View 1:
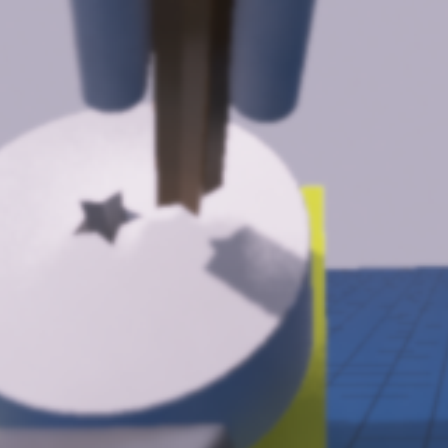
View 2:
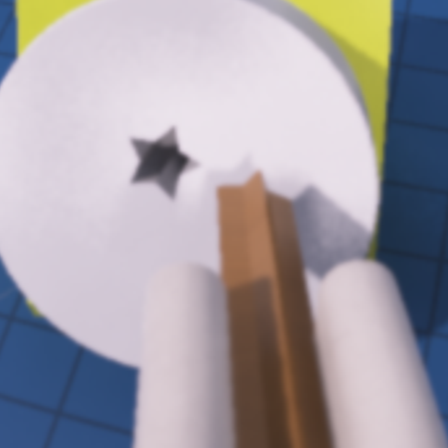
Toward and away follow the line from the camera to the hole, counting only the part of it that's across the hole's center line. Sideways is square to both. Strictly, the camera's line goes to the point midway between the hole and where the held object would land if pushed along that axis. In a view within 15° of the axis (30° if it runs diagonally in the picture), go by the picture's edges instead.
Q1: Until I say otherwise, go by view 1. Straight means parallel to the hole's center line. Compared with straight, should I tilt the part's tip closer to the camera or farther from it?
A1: Closer to the camera.

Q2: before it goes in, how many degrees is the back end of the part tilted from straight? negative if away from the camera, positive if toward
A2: +13°

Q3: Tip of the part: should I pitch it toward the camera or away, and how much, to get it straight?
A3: Toward, 13°

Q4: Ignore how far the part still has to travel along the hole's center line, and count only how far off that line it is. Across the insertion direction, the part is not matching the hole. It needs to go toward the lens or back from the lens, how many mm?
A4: Back from the lens, 6.7 mm.

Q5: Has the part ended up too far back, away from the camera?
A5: No

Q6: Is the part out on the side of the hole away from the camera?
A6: No

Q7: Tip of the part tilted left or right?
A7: Left

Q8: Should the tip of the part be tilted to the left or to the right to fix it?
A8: The tip should be tilted to the right.

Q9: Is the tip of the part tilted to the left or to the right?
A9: The tip is tilted to the left.

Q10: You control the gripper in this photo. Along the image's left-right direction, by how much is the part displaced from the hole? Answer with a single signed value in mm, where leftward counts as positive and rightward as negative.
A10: -14.0 mm

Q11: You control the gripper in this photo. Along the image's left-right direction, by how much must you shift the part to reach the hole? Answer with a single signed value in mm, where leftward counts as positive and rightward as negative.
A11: +14.0 mm

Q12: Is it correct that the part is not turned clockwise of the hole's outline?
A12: Yes

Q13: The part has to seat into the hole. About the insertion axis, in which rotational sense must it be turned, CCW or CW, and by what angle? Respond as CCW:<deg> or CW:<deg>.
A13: CW:6
